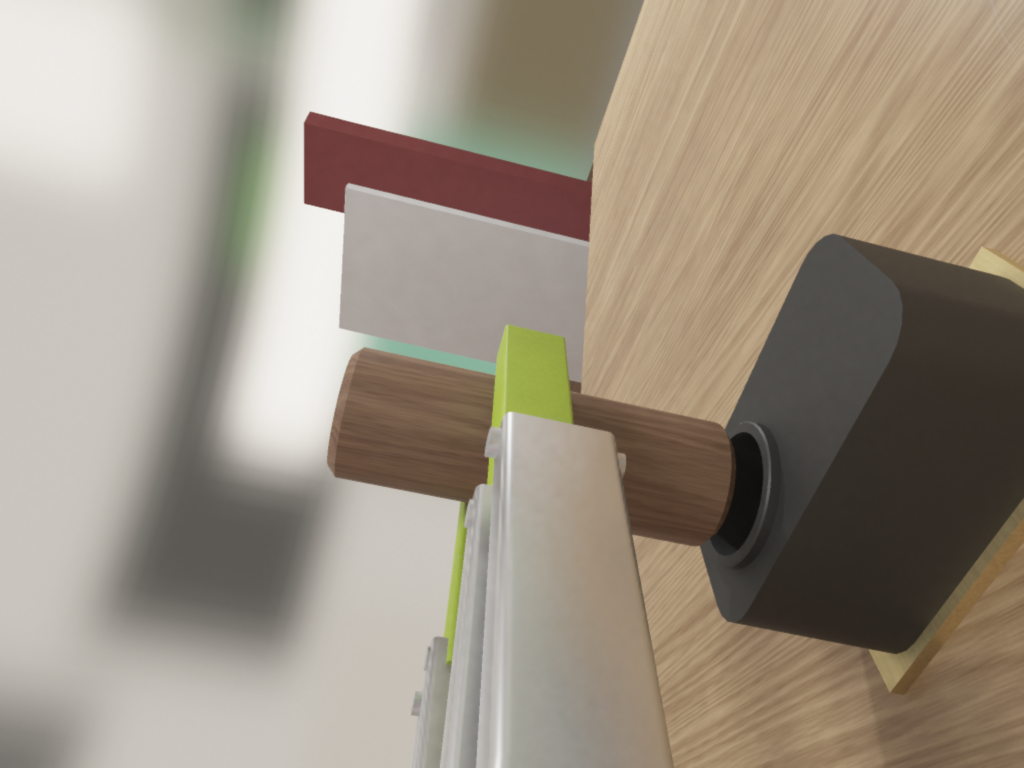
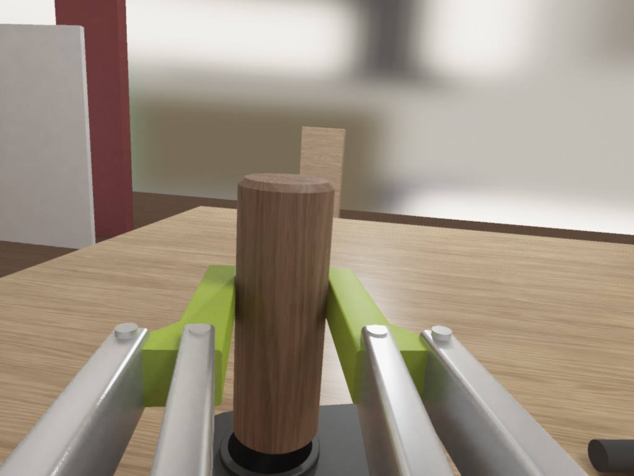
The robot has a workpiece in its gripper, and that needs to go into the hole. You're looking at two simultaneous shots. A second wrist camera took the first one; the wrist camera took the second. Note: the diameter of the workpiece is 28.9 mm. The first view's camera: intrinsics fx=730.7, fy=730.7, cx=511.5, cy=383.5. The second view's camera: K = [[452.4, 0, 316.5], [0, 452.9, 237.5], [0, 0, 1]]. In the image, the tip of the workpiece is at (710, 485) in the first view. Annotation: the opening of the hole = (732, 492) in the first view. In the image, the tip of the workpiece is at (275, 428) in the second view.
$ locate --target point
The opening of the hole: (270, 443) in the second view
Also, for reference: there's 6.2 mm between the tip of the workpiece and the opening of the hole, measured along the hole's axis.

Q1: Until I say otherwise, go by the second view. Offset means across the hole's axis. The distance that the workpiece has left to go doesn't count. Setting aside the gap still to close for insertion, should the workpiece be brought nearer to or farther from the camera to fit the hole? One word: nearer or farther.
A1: farther
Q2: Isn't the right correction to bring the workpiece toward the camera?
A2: No
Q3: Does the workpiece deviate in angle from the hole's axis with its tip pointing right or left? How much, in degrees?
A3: Left, 0.1 degrees
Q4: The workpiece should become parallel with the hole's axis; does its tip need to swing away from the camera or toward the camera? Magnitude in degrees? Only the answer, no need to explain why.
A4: Toward, 0.9 degrees
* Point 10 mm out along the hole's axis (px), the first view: (692, 484)
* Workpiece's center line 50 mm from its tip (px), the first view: (500, 442)
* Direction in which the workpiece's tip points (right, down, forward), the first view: [0.97, 0.21, 0.11]
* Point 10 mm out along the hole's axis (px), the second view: (271, 417)
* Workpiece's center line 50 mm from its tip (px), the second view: (281, 291)
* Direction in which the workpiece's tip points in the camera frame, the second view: [-0.06, 0.97, 0.24]
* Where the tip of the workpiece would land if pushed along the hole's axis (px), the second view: (274, 444)
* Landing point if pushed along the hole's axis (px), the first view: (736, 490)
